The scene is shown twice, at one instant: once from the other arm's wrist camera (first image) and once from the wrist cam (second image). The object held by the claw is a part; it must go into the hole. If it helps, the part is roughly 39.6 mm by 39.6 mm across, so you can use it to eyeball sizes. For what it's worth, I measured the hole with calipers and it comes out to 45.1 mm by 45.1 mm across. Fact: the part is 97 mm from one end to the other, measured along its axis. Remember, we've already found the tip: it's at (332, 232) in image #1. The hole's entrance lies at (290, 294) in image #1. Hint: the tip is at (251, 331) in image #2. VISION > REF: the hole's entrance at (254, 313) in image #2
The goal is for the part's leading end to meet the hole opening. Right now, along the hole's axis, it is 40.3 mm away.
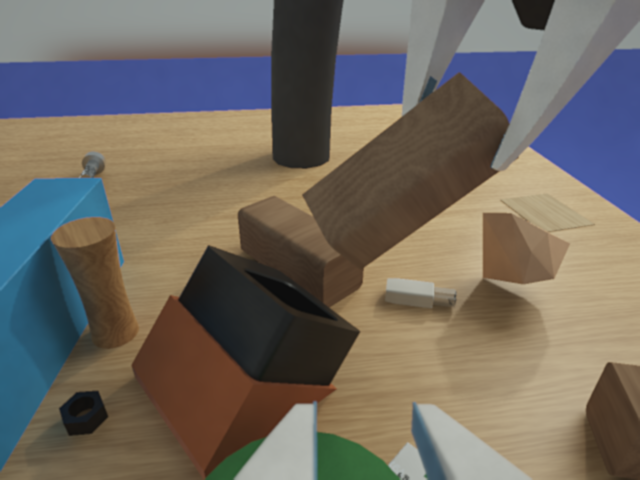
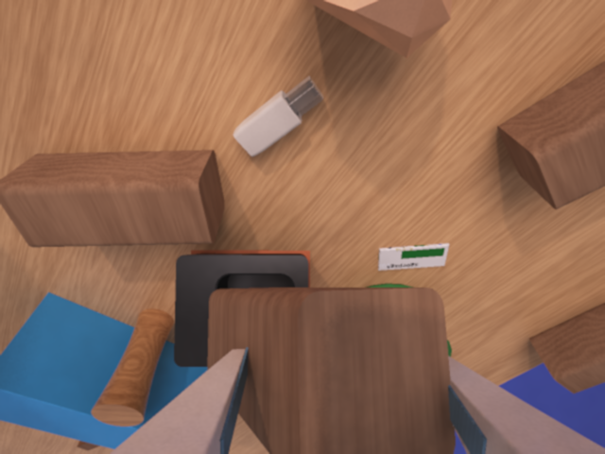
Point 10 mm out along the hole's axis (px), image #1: (299, 278)
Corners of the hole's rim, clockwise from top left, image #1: (238, 266), (290, 283), (341, 321), (290, 308)
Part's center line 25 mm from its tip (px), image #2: (269, 338)
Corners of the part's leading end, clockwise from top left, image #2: (209, 289), (289, 287), (290, 370), (207, 381)
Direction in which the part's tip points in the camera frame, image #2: [-0.42, 0.16, 0.89]
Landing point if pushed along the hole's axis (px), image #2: (260, 313)
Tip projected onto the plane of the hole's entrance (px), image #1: (295, 297)

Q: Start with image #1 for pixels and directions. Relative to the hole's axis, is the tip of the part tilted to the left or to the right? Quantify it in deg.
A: Left, 23°

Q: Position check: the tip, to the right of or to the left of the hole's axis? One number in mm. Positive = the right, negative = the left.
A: +2.9

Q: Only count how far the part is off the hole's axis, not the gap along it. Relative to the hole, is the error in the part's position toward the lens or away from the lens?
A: Toward the lens

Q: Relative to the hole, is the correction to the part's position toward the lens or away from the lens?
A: Away from the lens

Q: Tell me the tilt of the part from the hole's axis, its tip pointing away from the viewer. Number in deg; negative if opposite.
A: +10

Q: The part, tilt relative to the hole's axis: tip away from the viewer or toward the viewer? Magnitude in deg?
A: Away, 10°

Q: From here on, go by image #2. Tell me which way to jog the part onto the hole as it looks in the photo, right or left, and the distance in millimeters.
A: Left, 3.5 millimeters
